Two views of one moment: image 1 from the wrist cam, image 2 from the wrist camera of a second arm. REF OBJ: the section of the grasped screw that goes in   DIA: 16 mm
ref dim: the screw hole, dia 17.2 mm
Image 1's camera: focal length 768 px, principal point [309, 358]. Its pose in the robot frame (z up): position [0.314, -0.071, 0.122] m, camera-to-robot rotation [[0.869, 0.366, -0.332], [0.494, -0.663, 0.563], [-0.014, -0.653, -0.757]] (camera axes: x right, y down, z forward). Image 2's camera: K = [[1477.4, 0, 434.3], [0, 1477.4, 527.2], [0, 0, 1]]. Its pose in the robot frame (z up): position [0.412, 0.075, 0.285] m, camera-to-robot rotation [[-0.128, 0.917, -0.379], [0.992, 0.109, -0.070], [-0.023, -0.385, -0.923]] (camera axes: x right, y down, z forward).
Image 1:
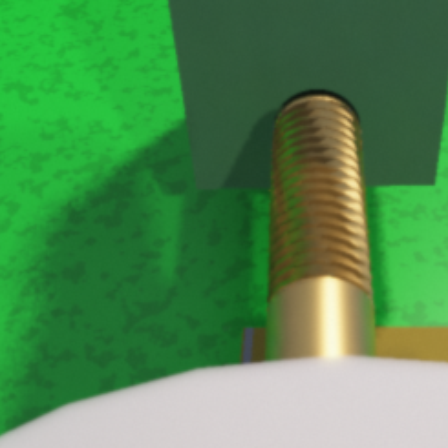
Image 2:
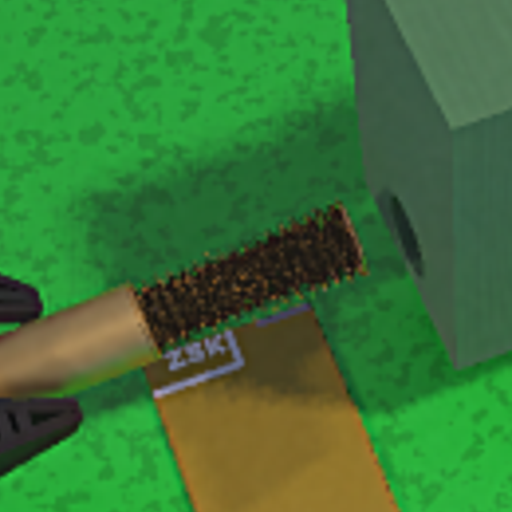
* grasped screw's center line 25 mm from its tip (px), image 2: [233, 284]
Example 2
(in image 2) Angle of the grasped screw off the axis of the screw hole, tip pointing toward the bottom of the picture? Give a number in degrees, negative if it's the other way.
-1.9
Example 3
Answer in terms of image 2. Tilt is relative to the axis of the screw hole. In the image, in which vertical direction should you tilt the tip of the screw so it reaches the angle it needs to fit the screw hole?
Down
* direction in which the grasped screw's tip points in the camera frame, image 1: [-0.01, -0.80, 0.61]
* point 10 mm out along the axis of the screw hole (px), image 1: [317, 159]
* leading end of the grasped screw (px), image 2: [354, 236]
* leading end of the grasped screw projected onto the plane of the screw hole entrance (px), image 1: [315, 99]
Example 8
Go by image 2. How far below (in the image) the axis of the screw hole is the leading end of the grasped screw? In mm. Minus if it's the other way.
-3.6
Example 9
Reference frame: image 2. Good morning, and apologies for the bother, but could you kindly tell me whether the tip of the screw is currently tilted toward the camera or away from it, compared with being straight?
Toward
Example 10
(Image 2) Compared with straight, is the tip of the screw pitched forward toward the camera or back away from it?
The tip is pitched forward toward the camera.
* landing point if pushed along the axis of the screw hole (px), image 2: [405, 217]
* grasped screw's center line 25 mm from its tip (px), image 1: [318, 227]
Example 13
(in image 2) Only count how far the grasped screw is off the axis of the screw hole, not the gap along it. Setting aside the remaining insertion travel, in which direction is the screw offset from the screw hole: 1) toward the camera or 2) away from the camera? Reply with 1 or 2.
1
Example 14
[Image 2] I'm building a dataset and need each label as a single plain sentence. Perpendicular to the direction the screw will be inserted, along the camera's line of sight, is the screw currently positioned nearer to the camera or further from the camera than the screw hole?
It is positioned nearer to the camera.
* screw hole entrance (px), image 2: [407, 236]
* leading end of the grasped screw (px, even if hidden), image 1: [316, 131]
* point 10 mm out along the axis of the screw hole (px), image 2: [360, 254]
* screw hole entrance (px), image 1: [316, 129]
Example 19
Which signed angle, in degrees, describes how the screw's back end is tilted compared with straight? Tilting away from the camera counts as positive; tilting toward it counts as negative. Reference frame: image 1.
+3.5°
